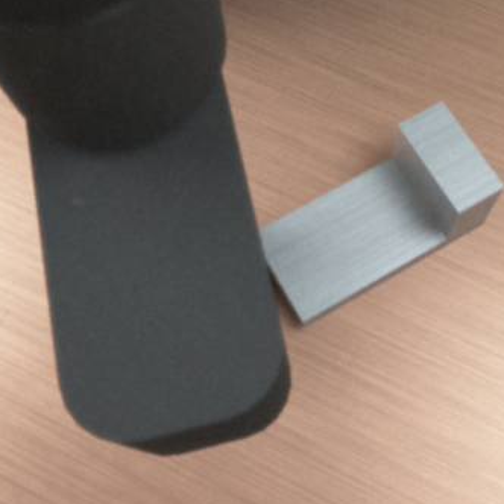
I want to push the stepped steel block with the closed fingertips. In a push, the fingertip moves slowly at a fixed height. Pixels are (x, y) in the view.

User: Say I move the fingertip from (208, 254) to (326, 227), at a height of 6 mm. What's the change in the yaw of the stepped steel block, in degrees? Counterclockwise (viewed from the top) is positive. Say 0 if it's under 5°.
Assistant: 0
